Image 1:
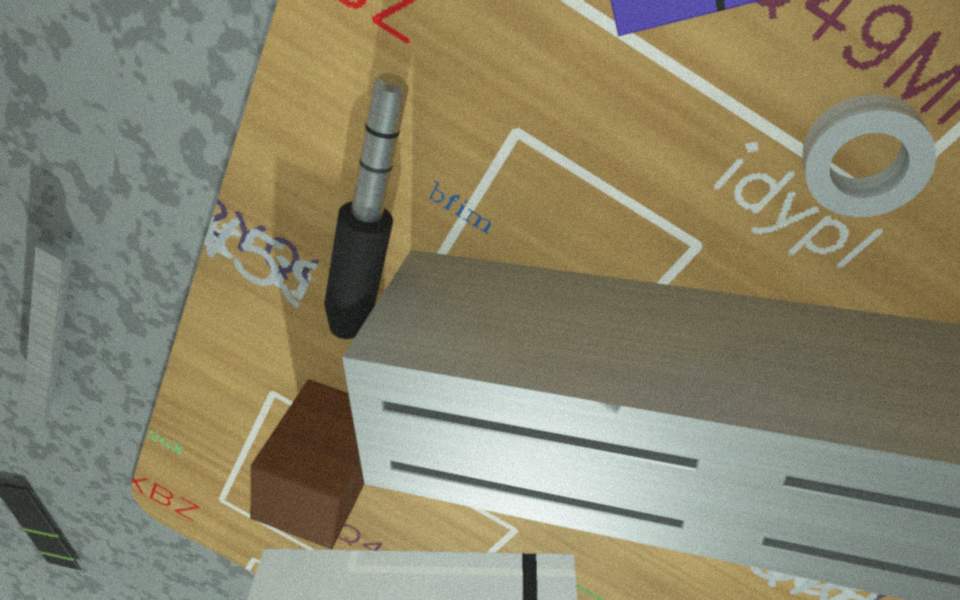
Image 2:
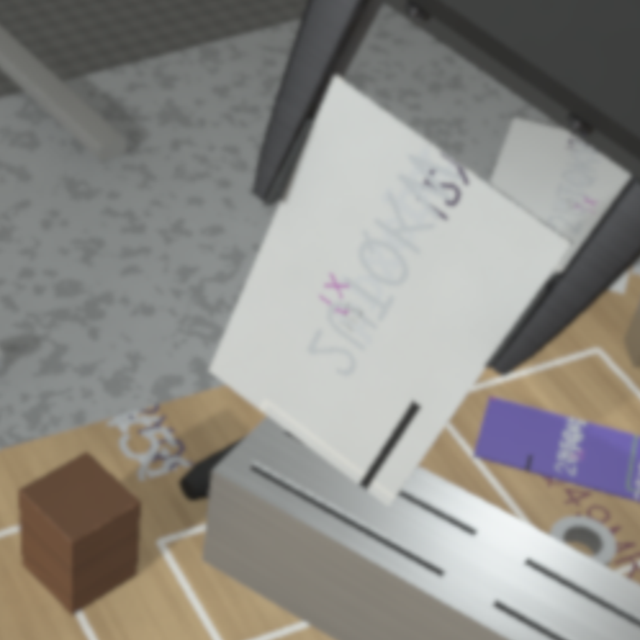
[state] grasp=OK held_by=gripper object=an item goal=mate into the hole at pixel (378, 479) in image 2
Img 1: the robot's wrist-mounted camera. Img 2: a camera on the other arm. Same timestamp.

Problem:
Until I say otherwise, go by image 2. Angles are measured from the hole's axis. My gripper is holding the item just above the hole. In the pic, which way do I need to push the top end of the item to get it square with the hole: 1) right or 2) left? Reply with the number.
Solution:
2
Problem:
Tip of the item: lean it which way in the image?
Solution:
Right
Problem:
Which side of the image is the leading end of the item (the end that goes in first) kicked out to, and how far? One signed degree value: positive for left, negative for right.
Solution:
13°
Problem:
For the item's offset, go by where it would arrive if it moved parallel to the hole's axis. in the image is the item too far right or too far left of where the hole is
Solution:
too far left
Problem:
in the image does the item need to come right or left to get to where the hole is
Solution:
right
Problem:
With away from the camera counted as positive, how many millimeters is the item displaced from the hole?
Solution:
-8.6 mm
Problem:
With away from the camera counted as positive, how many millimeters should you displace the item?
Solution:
8.6 mm
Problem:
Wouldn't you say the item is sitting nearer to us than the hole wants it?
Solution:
Yes
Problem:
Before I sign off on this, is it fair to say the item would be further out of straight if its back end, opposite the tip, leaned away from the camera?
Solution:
No
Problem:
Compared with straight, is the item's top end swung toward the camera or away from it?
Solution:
The top end is swung toward the camera.
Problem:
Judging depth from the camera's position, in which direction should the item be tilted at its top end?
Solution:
Away from the camera's position
